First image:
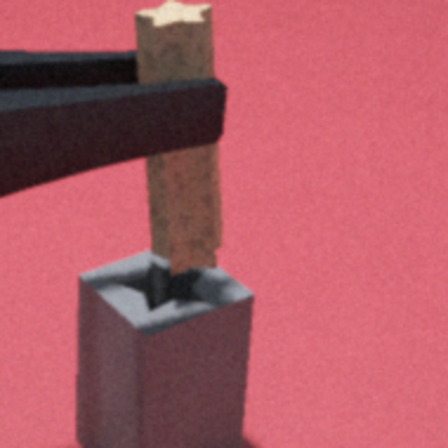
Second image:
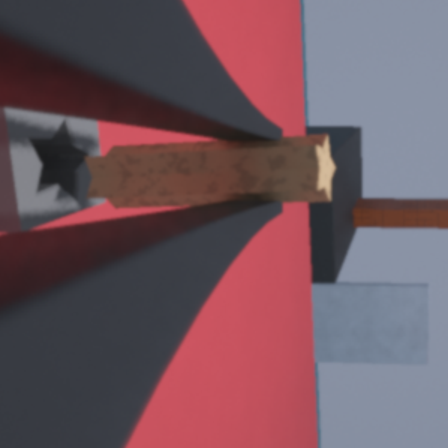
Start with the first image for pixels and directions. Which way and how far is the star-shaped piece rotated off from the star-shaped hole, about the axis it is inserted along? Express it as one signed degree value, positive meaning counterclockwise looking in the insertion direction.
-10°
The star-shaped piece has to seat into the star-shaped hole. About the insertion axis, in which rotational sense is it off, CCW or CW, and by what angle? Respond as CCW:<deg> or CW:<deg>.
CW:10
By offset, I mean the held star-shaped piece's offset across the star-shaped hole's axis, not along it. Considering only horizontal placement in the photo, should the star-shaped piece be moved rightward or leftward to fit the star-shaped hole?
It should be moved leftward.
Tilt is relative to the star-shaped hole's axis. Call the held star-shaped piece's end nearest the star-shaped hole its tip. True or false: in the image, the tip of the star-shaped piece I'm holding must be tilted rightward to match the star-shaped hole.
False
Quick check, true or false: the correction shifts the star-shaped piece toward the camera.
False
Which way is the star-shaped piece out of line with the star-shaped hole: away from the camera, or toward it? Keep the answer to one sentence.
It is out of line toward the camera.
